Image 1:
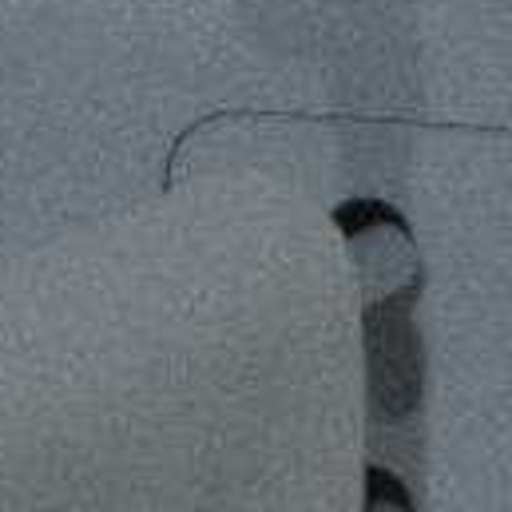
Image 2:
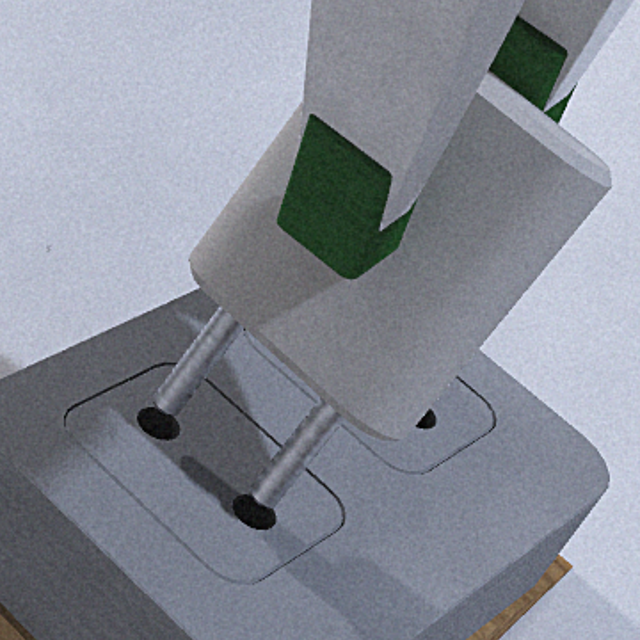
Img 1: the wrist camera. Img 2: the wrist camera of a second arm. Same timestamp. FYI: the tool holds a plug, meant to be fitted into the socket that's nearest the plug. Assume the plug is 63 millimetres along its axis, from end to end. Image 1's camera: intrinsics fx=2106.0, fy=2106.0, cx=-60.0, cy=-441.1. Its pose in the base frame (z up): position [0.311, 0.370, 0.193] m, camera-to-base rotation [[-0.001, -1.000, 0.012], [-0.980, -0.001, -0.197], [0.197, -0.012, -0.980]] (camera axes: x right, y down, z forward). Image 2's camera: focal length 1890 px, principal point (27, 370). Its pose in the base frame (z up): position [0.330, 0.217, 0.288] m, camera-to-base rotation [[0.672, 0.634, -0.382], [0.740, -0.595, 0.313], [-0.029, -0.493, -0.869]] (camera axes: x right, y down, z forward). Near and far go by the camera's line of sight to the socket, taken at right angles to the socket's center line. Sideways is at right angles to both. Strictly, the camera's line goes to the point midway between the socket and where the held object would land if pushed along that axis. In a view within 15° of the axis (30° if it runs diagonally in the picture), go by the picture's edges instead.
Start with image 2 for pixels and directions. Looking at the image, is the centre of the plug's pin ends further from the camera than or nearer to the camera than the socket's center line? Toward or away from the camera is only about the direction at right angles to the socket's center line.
nearer

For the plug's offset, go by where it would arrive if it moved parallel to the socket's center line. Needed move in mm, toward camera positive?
-1.9 mm

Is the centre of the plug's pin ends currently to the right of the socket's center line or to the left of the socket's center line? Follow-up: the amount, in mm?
left, 0.3 mm

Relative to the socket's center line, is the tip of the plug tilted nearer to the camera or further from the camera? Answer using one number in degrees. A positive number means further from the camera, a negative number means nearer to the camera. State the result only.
-19

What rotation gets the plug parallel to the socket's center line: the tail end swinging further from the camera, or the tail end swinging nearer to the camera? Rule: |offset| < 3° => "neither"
nearer

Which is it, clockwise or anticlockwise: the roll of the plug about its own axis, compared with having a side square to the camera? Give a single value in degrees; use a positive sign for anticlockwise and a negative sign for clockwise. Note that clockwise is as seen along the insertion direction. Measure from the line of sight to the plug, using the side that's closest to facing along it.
-16

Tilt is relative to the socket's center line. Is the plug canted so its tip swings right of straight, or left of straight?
Left
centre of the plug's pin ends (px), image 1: (391, 393)
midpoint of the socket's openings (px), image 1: (368, 375)
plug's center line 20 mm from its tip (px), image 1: (256, 487)
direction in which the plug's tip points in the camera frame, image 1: [0.59, 0.03, 0.81]
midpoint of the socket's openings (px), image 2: (205, 467)
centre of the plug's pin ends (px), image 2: (211, 453)
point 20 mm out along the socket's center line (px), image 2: (260, 366)
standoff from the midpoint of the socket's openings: 4.2 mm
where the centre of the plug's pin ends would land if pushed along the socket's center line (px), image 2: (199, 473)
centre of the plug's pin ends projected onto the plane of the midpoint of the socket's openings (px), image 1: (394, 371)
